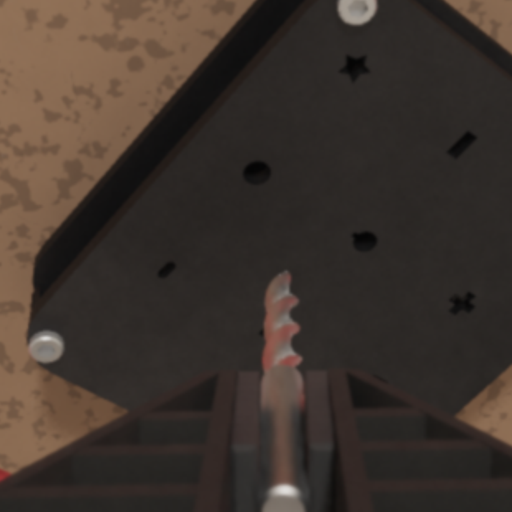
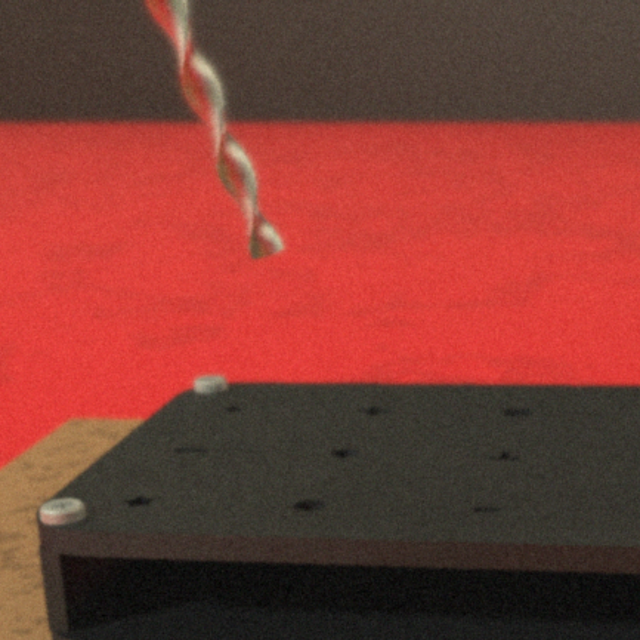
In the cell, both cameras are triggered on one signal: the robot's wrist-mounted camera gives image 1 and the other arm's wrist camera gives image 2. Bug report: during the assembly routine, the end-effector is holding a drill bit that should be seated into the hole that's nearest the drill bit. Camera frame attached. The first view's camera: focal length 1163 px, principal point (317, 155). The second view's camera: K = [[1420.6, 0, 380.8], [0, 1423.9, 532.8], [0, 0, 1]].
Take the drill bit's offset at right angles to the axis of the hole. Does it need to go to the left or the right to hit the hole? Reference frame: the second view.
right

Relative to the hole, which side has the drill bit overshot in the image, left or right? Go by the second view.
Left

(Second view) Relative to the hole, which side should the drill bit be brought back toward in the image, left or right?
Right

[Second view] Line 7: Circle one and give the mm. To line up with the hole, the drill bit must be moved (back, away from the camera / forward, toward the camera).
Back, away from the camera, 2.0 mm

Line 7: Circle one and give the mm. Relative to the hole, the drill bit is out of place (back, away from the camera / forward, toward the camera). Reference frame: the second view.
Forward, toward the camera, 2.0 mm

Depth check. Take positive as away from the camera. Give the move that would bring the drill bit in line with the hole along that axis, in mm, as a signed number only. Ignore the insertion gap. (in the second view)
+2.0

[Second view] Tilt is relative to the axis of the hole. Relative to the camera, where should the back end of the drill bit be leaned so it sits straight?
Away from the camera

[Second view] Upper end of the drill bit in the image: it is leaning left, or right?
left
